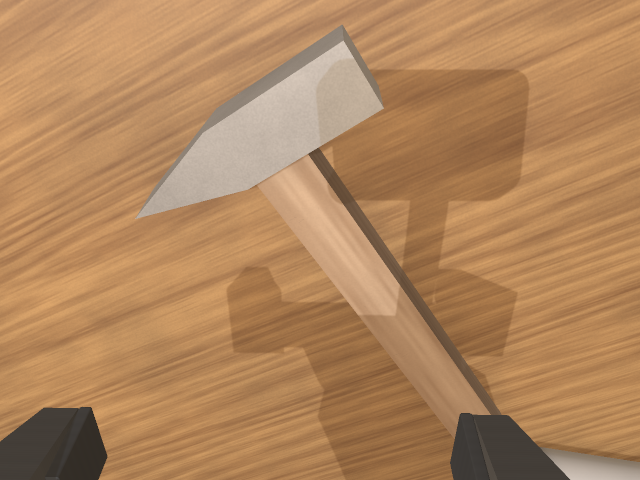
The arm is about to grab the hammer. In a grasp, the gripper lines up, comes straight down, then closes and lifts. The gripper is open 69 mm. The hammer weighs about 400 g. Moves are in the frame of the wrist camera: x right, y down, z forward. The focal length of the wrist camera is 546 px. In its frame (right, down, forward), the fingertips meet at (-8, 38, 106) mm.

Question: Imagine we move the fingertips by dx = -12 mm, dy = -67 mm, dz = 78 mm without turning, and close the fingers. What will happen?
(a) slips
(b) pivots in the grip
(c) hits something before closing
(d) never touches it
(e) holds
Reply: e
